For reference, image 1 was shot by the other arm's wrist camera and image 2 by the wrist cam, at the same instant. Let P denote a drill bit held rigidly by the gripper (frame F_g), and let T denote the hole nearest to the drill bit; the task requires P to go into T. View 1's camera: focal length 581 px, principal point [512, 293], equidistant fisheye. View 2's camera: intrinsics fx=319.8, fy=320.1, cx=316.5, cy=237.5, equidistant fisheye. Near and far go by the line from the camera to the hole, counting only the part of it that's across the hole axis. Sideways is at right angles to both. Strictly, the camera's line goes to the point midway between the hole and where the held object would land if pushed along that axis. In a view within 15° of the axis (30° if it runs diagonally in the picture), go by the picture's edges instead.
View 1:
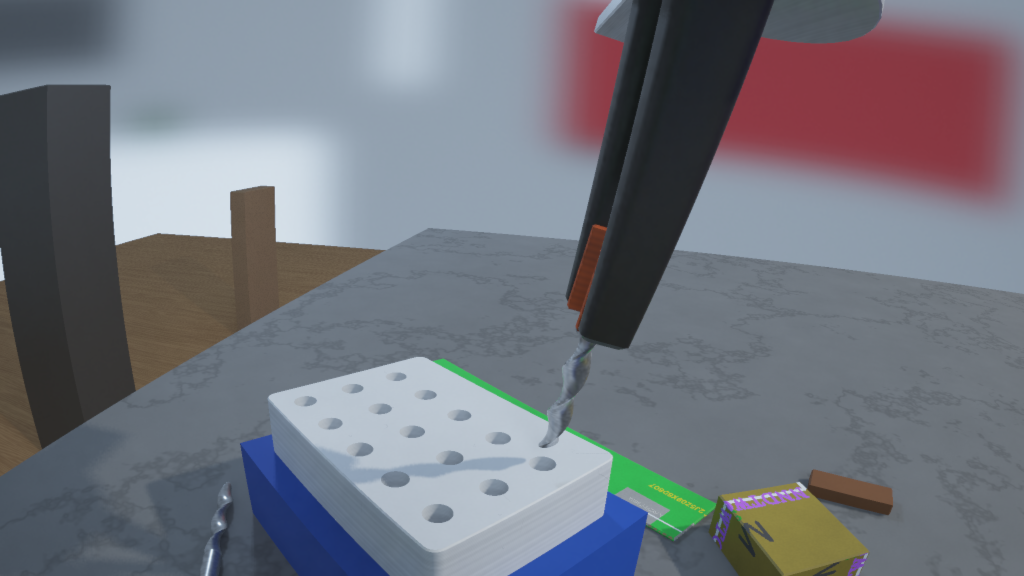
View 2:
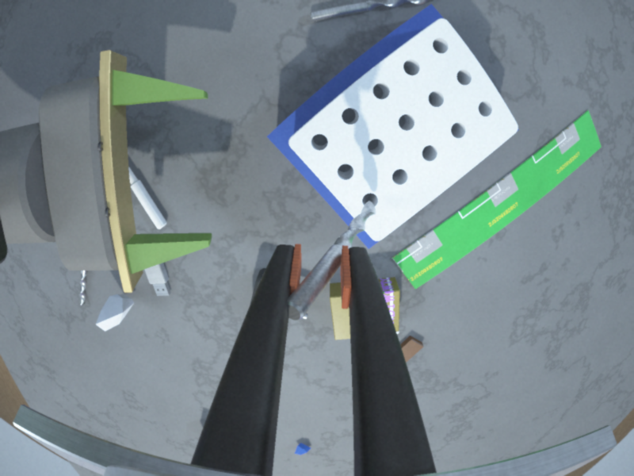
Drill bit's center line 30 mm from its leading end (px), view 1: [576, 367]
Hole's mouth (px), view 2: [370, 200]
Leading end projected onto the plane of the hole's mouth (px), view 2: [370, 203]
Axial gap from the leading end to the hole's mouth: 6.9 mm
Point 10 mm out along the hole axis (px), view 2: [372, 207]

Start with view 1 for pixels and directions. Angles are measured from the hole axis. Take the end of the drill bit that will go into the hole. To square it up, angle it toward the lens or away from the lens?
Toward the lens
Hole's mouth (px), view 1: [542, 463]
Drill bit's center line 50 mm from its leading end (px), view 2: [328, 265]
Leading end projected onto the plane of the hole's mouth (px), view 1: [546, 463]
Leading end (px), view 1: [548, 442]
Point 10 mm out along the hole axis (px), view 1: [545, 432]

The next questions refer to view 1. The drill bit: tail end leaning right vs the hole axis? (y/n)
Yes
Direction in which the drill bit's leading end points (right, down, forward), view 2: [0.42, -0.45, 0.78]
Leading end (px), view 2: [371, 207]
